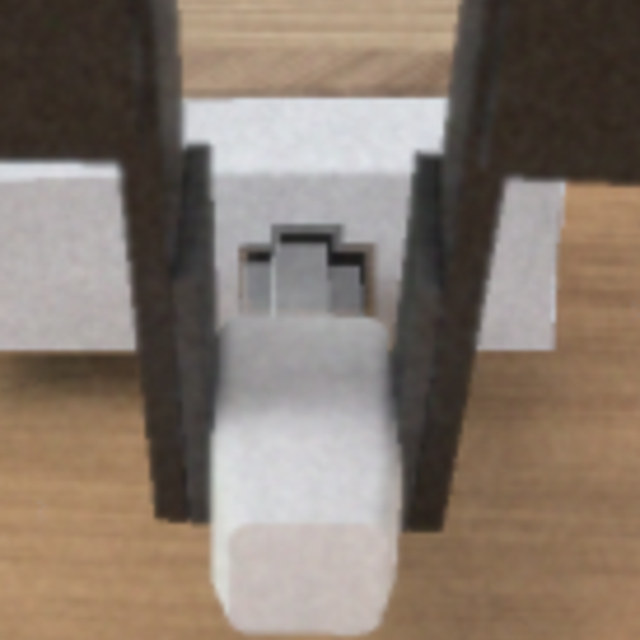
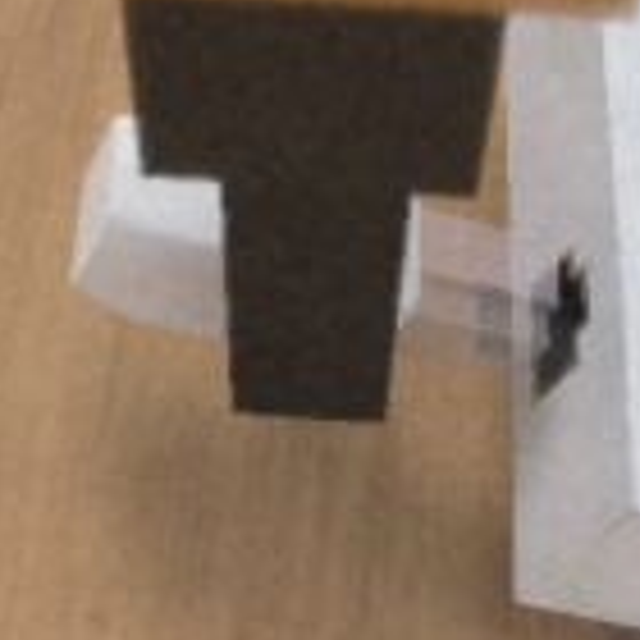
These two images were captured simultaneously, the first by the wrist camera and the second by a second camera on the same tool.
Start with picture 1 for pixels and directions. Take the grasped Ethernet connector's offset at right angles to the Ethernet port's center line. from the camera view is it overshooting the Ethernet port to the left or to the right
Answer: to the left
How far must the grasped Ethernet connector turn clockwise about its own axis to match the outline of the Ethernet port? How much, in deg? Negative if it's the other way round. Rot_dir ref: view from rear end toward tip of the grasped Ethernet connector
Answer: -3
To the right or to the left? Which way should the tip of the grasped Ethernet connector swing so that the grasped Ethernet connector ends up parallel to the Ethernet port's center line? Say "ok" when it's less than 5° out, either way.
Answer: ok
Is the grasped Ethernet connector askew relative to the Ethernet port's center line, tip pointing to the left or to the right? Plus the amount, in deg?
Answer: 2° left
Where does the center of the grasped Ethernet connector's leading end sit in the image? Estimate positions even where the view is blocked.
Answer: (298, 292)
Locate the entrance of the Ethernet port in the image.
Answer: (307, 281)
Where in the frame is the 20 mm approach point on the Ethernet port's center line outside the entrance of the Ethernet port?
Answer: (302, 394)
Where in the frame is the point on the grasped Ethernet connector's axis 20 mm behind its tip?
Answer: (302, 410)
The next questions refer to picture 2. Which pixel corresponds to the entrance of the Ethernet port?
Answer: (553, 324)
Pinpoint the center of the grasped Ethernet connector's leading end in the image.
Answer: (530, 309)
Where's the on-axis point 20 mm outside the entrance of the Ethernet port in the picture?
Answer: (363, 269)
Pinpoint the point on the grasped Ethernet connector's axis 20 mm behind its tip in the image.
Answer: (336, 261)
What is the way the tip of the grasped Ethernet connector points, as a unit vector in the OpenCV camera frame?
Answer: [0.93, 0.22, 0.29]
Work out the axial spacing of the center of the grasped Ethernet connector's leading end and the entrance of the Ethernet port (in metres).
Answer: 0.0027
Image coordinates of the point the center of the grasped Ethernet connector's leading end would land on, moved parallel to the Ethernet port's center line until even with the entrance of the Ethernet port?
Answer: (555, 316)
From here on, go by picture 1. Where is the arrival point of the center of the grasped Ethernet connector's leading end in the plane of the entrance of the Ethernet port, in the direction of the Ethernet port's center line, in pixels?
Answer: (299, 278)
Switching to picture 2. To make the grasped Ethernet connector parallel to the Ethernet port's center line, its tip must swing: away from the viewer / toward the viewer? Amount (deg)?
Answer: 1° toward
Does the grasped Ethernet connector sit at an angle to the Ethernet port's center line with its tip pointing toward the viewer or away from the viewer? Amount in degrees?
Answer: 1° away
